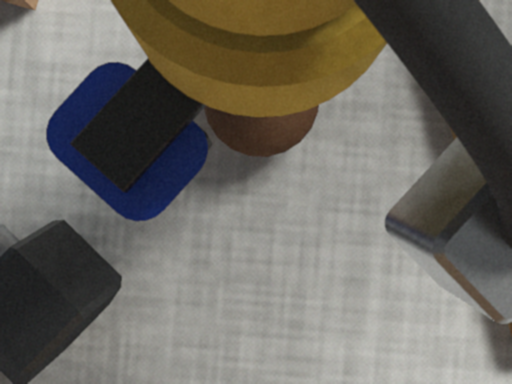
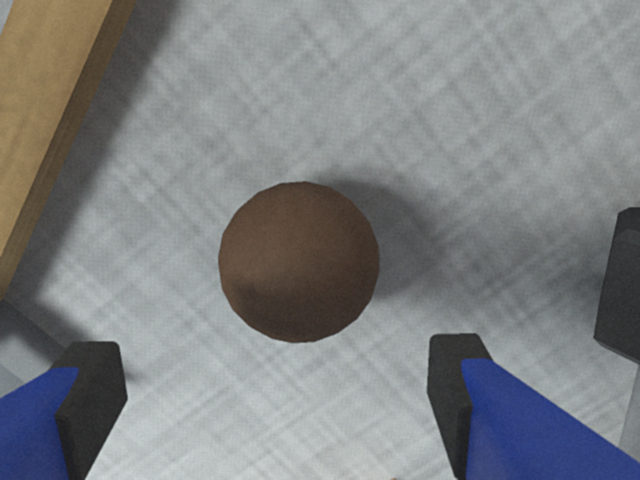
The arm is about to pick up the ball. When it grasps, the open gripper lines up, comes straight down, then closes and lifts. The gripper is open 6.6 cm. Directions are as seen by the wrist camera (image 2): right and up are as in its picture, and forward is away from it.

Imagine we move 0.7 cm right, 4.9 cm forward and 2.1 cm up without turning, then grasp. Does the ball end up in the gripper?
Yes.

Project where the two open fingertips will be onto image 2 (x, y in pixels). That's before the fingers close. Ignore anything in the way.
[203, 266] and [416, 261]

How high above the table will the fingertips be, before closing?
2.2 cm

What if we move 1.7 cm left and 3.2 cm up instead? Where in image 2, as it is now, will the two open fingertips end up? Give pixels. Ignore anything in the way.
[47, 225] and [350, 218]

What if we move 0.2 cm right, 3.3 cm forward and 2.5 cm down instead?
[176, 431] and [411, 426]

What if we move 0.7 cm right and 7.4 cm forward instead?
[219, 320] and [403, 316]

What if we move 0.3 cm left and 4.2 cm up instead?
[112, 180] and [414, 173]

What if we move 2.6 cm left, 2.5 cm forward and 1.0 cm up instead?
[60, 310] and [309, 304]
